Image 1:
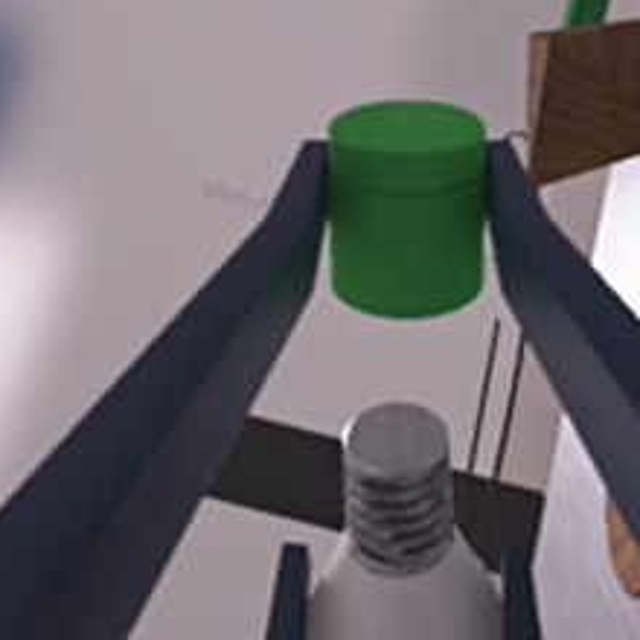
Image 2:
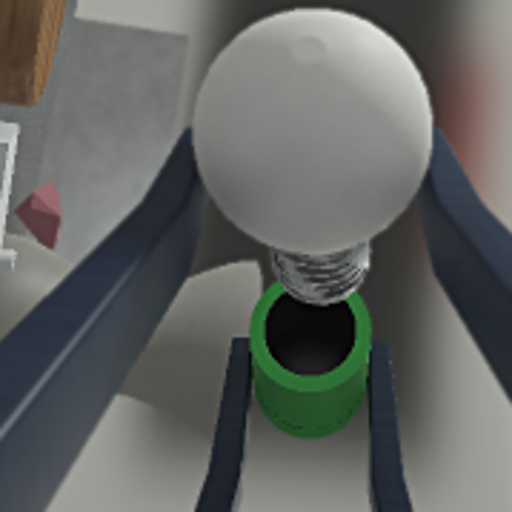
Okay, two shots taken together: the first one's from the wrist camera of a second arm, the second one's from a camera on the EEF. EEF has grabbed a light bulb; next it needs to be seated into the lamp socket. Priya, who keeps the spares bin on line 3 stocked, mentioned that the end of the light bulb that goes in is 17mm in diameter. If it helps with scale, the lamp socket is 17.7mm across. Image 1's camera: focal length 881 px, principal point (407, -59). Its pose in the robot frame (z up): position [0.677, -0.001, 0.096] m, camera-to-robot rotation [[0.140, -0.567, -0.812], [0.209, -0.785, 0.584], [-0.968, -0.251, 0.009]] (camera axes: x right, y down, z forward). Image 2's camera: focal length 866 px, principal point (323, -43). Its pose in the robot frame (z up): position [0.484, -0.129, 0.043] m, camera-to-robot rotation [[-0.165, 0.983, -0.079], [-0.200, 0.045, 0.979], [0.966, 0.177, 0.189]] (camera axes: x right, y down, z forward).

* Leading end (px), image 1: (395, 434)
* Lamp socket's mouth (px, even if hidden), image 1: (407, 276)
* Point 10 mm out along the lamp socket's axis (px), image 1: (407, 338)
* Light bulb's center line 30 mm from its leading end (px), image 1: (403, 606)
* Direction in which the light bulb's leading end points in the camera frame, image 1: [-0.04, -0.99, -0.13]
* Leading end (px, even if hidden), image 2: (320, 259)
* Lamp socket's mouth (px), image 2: (310, 328)
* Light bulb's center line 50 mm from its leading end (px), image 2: (309, 70)
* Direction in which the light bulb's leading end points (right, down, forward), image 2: [0.03, 0.74, 0.68]
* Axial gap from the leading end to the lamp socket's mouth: 26.2 mm
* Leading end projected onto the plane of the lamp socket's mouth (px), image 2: (319, 327)
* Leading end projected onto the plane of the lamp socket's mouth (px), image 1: (395, 276)

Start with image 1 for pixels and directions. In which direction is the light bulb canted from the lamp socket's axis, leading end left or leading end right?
Left

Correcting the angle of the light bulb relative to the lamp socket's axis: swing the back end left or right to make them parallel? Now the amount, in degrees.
Left, 2°

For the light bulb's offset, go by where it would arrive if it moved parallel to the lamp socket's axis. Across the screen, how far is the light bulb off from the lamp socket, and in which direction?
1.7 mm to the left

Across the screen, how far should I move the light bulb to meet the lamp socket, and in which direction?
1.7 mm to the right
